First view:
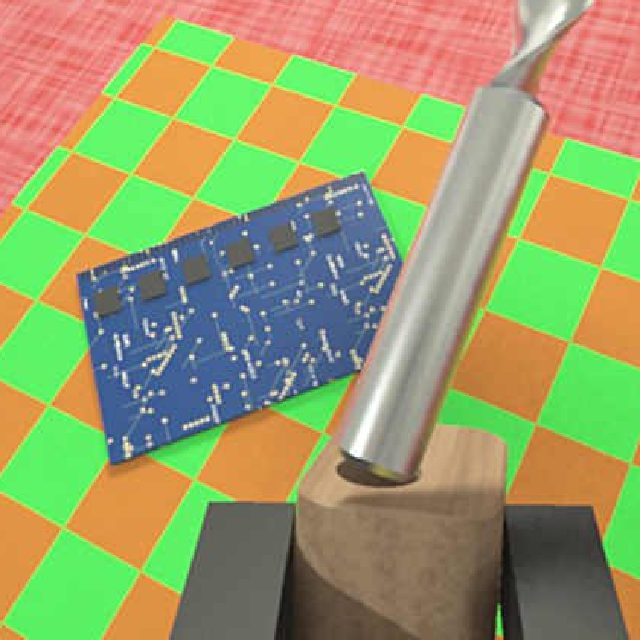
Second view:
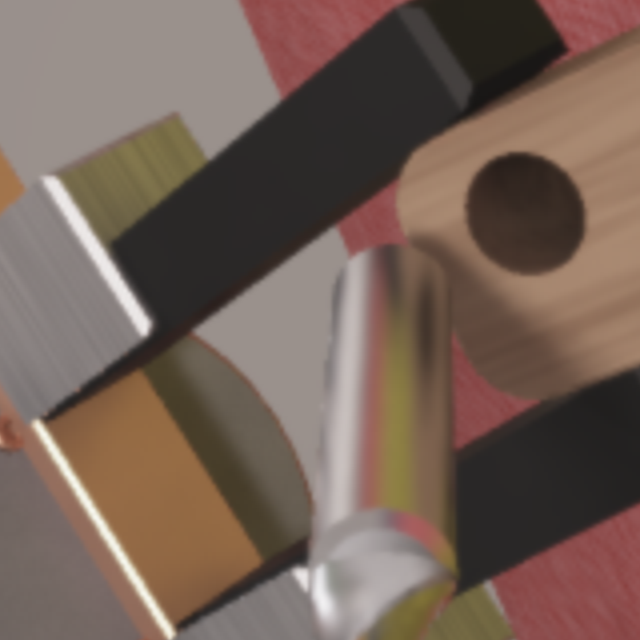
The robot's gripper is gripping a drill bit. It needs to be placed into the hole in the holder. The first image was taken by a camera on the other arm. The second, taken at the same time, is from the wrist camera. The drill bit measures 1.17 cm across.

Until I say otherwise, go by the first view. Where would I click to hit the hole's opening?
(378, 470)

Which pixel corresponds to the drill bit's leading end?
(371, 466)

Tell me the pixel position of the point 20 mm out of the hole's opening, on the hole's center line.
(386, 335)

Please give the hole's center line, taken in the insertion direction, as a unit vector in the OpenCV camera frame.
[-0.05, 1.00, 0.06]

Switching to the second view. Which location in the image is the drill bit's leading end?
(392, 293)

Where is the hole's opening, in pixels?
(524, 214)

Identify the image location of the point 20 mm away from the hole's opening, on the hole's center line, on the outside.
(450, 272)

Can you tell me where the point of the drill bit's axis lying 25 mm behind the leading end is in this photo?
(388, 412)

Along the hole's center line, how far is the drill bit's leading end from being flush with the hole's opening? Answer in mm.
5.8 mm

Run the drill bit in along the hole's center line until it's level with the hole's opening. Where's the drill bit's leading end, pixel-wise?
(414, 276)

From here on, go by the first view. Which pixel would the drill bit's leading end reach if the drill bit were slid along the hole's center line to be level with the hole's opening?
(369, 510)

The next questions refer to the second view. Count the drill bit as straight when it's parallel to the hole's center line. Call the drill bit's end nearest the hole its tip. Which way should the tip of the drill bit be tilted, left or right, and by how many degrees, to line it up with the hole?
Right, 21.7 degrees

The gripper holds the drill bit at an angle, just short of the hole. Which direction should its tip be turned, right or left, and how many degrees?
Right, 21.7 degrees

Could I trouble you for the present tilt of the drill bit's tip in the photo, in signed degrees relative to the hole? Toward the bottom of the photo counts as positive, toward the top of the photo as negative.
-6.4°

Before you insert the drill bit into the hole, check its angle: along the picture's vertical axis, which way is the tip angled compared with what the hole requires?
Up

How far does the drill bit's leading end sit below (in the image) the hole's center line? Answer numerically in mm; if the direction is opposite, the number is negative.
8.0

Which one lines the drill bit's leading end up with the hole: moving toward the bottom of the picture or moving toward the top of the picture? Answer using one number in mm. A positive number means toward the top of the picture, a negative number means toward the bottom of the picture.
8.0
